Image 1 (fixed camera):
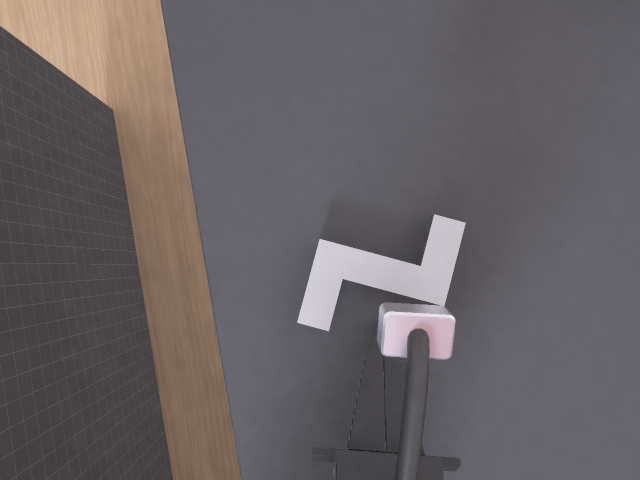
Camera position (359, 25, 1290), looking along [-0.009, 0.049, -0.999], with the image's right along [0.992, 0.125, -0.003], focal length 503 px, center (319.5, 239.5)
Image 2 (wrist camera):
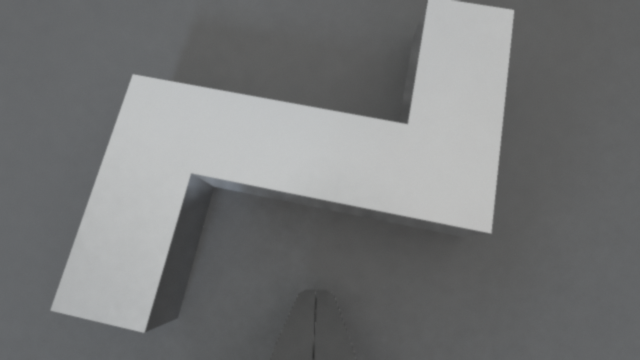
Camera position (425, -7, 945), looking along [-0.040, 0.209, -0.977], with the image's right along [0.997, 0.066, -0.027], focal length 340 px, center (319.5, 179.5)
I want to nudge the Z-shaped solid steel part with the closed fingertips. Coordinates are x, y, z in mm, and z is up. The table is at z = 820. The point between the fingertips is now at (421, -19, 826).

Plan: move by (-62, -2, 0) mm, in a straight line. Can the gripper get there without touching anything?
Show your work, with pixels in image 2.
Path of the gripper's tip: (316, 292) to (135, 283)
Height above the table: 6 mm to 6 mm
After 38 mm, a finger hits the Z-shaped solid steel part at (152, 328).
Answer: No

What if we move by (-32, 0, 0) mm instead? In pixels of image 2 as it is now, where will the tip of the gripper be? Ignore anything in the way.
(223, 285)
